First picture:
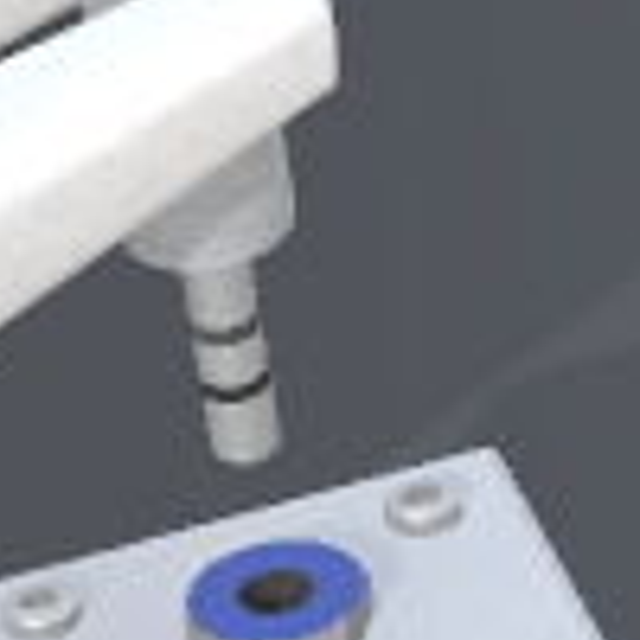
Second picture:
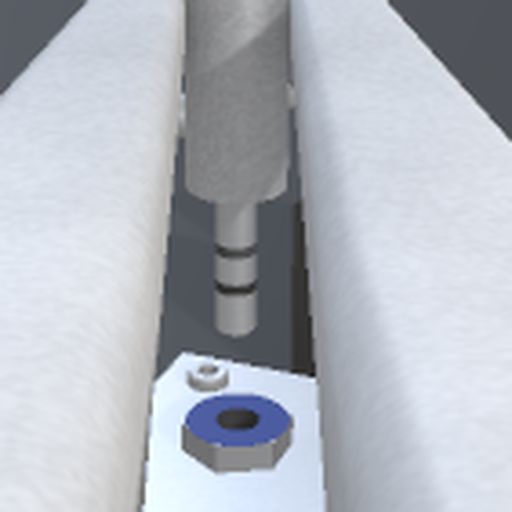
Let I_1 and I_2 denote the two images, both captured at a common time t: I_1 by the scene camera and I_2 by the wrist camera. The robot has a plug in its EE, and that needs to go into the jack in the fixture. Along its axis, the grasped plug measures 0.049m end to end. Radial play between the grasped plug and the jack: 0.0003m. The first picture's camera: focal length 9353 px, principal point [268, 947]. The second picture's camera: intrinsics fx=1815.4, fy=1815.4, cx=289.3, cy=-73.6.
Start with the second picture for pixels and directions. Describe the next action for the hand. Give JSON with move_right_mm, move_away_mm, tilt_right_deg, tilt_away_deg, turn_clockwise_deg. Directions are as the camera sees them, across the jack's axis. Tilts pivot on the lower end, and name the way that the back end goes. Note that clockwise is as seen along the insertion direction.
{"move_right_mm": 0.3, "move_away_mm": 0.0, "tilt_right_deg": 0, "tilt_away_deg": 0, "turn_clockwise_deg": 0}
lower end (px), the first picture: [247, 452]
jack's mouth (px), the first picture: [275, 592]
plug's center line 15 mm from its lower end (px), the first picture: [205, 206]
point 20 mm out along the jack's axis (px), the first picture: [219, 269]
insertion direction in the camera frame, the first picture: [0.14, 0.80, 0.59]
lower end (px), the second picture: [235, 331]
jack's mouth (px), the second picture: [237, 419]
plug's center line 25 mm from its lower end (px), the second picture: [237, 63]
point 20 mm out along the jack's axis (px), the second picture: [239, 212]
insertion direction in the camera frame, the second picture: [-0.01, 0.97, 0.24]
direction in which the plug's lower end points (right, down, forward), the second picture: [-0.01, 0.97, 0.24]
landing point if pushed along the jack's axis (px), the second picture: [234, 419]
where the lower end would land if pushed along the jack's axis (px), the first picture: [271, 590]
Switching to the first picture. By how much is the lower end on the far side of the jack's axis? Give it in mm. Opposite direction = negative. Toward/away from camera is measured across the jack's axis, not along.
0
